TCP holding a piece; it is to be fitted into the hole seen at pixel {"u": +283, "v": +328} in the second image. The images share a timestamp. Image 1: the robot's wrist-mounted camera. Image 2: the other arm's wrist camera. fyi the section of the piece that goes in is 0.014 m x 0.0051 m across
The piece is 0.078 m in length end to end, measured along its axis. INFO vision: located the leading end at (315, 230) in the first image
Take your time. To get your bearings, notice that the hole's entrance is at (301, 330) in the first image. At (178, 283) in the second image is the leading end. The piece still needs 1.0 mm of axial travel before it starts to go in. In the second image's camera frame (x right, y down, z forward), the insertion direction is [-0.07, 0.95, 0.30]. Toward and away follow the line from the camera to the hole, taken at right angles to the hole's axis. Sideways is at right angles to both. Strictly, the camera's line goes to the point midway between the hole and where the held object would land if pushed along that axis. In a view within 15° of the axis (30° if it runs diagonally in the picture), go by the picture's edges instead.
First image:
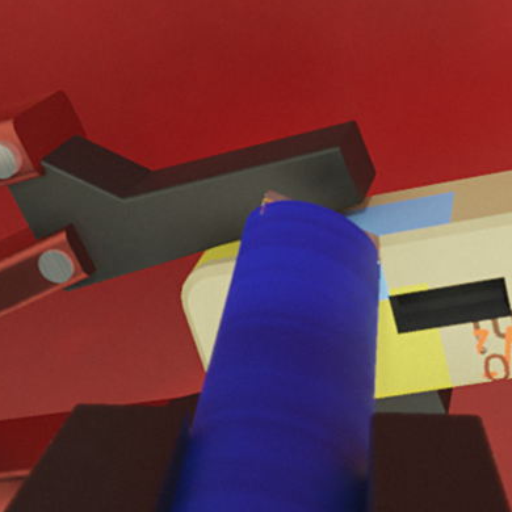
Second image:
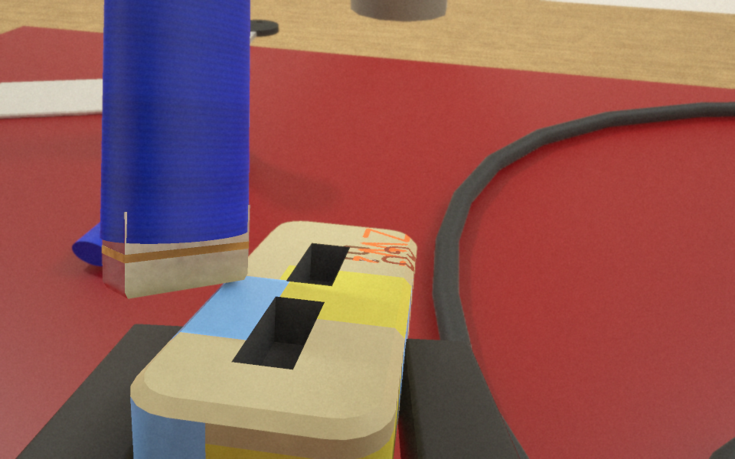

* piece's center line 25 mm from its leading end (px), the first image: (302, 319)
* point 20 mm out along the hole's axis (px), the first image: (267, 418)
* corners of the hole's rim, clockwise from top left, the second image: (275, 296), (324, 302), (293, 369), (231, 362)
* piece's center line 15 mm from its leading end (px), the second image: (180, 142)
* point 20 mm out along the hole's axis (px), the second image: (289, 121)
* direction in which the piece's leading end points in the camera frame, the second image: [-0.07, 0.98, 0.17]
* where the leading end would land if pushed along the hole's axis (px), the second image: (178, 291)
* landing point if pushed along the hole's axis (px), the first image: (317, 227)
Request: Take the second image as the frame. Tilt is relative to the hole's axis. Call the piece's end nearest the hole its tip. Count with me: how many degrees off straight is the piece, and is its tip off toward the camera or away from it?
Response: 7 degrees, toward the camera.
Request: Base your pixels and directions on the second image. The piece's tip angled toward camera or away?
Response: toward
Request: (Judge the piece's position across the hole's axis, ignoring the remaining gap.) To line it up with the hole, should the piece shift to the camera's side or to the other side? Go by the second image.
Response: the camera's side
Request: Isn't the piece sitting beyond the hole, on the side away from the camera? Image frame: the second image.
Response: Yes
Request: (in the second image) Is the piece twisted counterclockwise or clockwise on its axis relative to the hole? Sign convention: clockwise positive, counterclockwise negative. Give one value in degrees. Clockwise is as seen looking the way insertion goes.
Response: 38
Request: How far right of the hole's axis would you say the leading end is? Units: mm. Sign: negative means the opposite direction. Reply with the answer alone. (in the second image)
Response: -10.4
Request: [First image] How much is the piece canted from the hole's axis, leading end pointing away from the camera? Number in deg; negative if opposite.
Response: 5
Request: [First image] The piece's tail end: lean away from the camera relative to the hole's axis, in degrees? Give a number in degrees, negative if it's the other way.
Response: -5
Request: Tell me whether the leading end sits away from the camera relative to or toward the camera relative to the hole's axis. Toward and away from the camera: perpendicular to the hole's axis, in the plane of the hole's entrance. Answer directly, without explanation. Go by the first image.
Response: toward
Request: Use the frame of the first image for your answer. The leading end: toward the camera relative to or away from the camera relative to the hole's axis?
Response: toward
